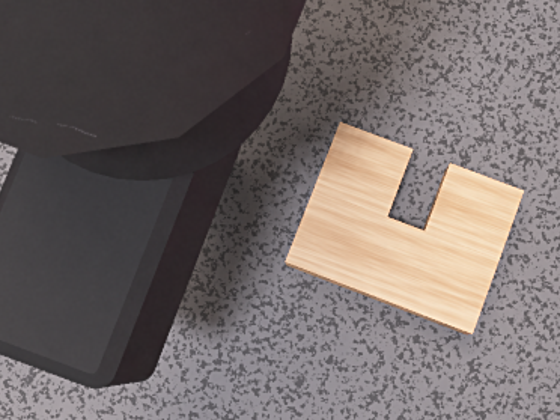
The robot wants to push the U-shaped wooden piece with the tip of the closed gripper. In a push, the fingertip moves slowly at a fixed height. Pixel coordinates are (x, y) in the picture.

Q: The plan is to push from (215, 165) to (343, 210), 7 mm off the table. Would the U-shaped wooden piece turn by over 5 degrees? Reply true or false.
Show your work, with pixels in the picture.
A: In the picture, it goes mostly right.
The center of mass is at (402, 232).
The push's line passes through the center of mass.
Pushing right, through the center of mass, slides it with almost no turn.
Answer: false
